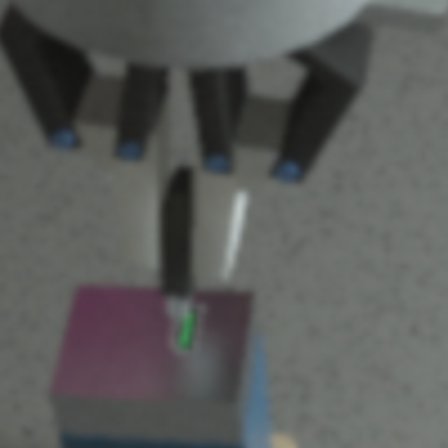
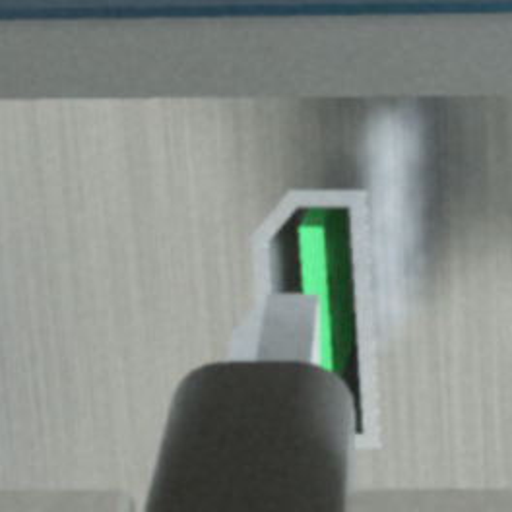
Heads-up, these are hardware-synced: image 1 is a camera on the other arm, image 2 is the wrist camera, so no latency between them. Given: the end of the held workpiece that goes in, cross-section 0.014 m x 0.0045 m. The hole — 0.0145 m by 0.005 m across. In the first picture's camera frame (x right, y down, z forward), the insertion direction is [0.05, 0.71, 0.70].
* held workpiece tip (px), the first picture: (181, 299)
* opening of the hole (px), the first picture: (186, 328)
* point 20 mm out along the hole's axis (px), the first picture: (177, 275)
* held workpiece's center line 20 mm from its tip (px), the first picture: (181, 245)
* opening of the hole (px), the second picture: (314, 321)
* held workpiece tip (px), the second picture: (278, 412)
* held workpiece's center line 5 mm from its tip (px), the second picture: (271, 462)
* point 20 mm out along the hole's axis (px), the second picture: (246, 506)
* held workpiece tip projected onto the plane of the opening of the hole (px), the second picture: (312, 320)
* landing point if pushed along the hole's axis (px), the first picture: (185, 328)
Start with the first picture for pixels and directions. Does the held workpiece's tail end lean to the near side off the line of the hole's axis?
yes
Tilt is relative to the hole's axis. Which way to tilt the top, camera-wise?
Away from the camera.
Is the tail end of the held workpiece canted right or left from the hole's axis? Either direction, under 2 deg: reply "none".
right
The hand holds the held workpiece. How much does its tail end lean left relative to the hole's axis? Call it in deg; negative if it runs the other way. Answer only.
-6
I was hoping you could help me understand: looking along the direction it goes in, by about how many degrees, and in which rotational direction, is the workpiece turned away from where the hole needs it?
3° clockwise
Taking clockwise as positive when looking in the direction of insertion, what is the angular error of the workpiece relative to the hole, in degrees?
3°
